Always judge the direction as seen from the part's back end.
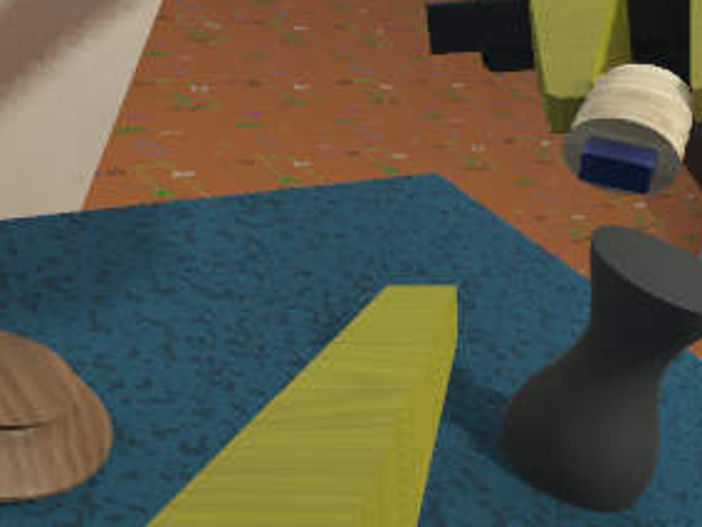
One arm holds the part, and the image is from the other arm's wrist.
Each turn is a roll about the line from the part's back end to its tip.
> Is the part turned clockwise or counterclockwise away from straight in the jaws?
Counterclockwise
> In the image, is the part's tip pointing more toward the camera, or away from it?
Toward
